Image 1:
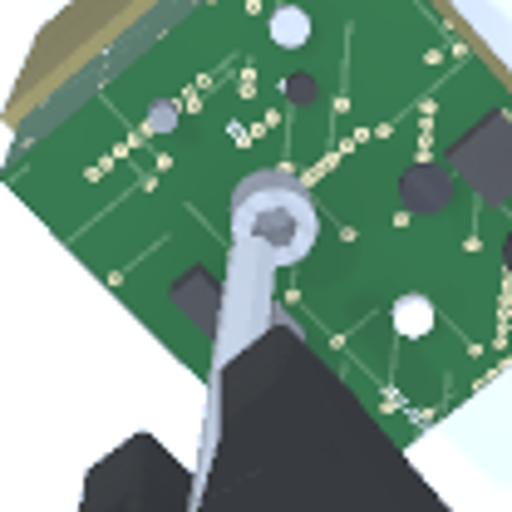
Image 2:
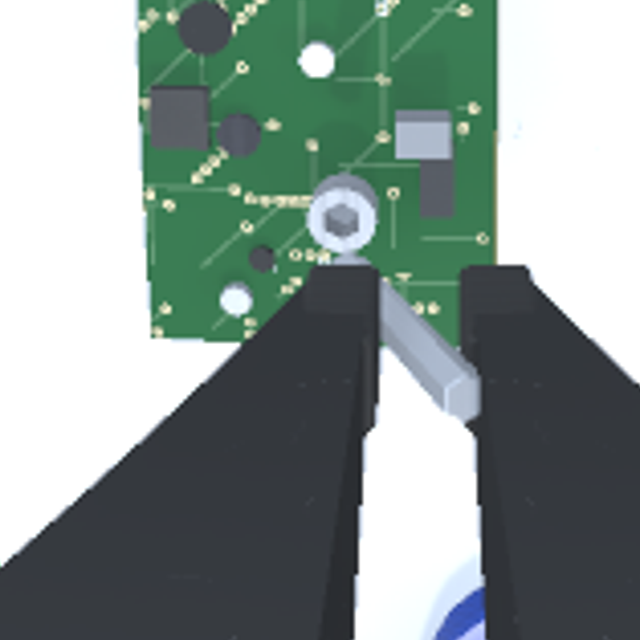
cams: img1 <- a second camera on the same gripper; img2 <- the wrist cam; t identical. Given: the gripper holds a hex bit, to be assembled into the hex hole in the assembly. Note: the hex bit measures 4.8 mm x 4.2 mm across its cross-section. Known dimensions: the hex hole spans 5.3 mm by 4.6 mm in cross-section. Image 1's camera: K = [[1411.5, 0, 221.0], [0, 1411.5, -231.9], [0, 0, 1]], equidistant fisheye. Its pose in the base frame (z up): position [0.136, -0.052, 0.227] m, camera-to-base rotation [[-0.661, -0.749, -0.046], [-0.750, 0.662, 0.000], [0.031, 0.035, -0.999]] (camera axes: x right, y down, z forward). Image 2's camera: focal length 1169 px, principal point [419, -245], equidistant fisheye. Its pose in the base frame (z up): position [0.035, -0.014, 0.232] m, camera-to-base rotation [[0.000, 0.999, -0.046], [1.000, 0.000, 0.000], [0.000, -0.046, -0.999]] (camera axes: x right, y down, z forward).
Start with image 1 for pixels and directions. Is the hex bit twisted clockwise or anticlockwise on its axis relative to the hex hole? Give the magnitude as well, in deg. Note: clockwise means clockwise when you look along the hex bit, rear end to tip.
Hard to tell from this view: probably between 4° clockwise and 24° anticlockwise. A closer look or another angle would help.
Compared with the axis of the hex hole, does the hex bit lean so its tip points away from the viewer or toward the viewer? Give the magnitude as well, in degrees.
15° toward
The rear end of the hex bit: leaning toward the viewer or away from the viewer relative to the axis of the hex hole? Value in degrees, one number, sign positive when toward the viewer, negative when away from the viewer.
-15
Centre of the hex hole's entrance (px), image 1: [274, 228]
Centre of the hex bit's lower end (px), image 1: [253, 251]
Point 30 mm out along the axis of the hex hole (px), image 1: [297, 346]
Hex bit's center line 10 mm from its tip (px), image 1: [244, 314]
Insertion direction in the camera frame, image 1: [-0.03, -0.03, 1.00]
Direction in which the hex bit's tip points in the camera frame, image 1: [0.10, -0.31, 0.95]
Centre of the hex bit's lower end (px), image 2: [347, 267]
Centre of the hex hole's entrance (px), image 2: [341, 221]
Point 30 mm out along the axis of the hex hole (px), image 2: [323, 313]
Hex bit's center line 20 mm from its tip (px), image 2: [388, 313]
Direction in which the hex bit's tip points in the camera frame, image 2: [-0.28, 0.17, 0.95]
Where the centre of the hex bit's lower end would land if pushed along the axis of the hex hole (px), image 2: [351, 240]
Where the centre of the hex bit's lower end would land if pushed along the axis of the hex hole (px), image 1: [248, 218]
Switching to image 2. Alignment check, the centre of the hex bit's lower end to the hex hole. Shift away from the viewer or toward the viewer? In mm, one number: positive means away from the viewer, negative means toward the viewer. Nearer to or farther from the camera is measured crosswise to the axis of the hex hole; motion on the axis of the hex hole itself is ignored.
-2.5
